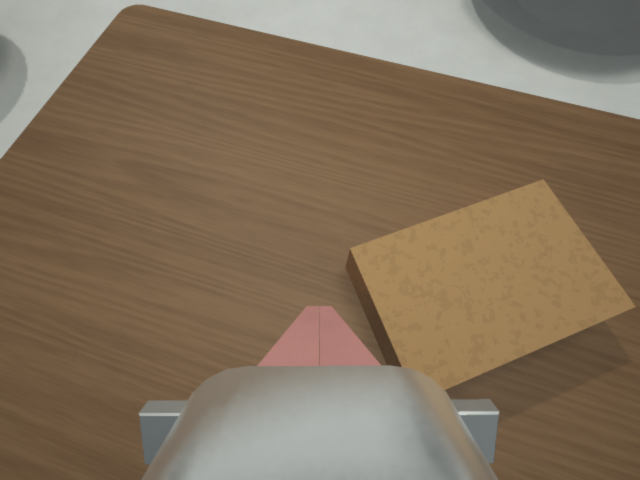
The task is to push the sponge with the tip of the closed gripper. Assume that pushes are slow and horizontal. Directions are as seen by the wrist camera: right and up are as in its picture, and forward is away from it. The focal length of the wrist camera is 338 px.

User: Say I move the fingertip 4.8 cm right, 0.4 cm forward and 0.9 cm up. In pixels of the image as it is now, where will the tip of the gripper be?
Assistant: (413, 297)

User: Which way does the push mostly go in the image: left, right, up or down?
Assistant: right

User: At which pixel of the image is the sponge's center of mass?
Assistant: (474, 284)

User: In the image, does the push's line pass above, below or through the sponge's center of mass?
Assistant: Through it

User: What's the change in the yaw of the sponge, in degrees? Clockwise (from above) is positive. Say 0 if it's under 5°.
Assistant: 0

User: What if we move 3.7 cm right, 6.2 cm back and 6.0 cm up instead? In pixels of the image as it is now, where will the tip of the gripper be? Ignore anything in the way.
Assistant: (437, 170)

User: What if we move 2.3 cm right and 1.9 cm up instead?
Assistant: (365, 278)

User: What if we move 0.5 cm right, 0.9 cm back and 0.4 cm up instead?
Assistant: (328, 312)

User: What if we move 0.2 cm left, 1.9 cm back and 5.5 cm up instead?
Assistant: (313, 202)
